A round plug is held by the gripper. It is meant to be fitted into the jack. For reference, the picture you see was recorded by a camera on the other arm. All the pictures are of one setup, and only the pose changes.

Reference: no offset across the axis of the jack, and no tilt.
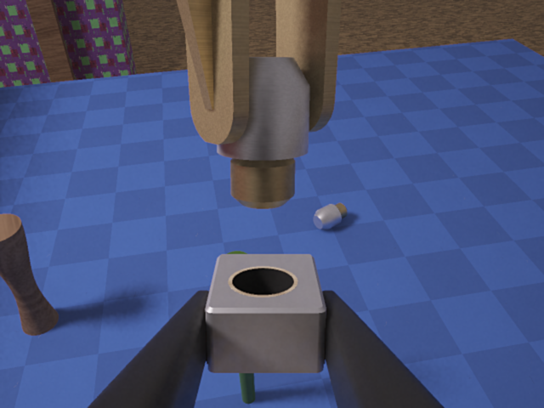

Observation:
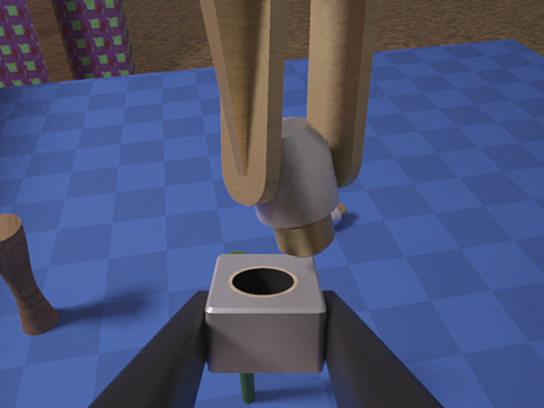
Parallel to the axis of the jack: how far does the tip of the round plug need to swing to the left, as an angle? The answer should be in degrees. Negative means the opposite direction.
13.6

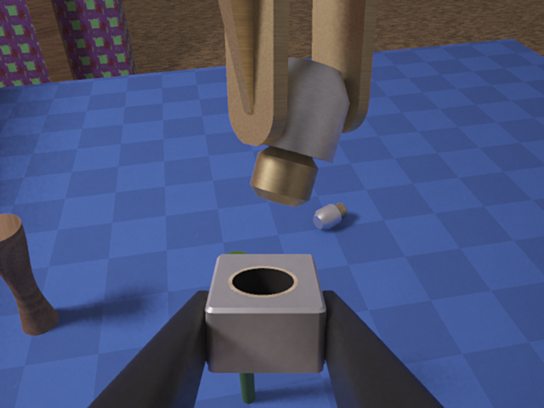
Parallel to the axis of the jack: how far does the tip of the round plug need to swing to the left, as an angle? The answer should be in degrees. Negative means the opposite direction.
-14.9

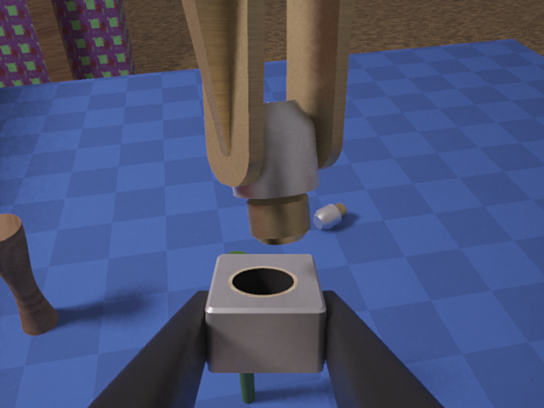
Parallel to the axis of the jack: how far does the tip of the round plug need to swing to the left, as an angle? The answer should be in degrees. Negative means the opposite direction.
6.3

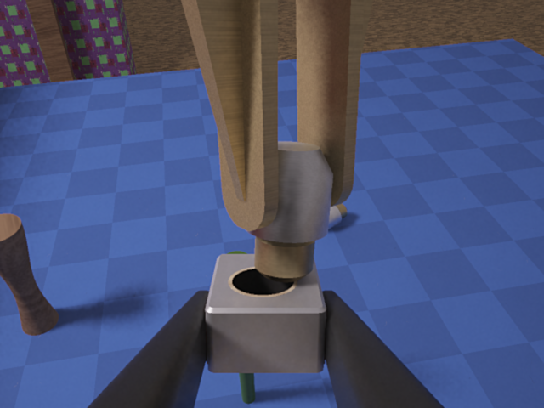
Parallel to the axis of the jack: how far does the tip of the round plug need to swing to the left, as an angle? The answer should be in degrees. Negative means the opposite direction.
-2.8

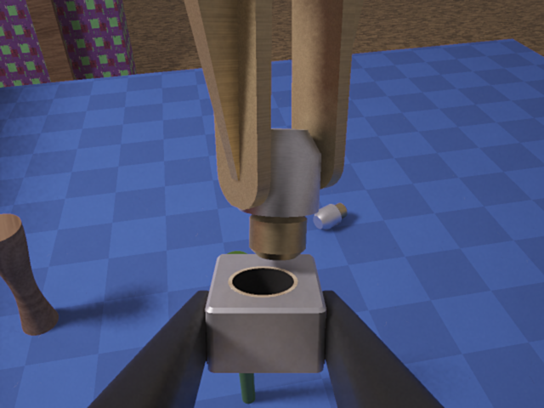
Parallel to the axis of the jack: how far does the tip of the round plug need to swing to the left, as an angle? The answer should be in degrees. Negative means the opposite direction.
-1.3

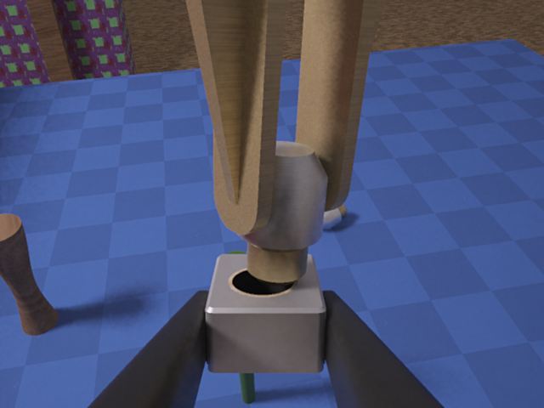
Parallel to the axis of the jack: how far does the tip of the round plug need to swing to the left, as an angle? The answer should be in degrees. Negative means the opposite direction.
-3.1

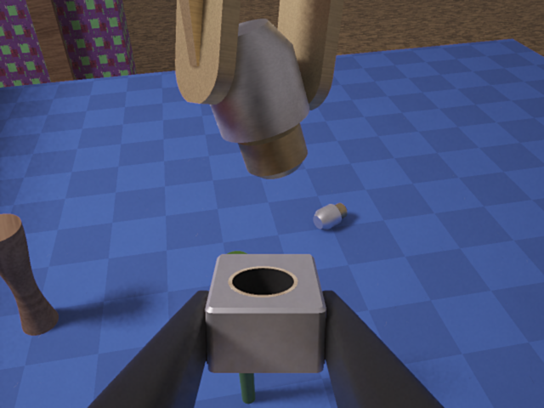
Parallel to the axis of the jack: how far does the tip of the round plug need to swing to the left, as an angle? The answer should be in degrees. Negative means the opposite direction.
16.4
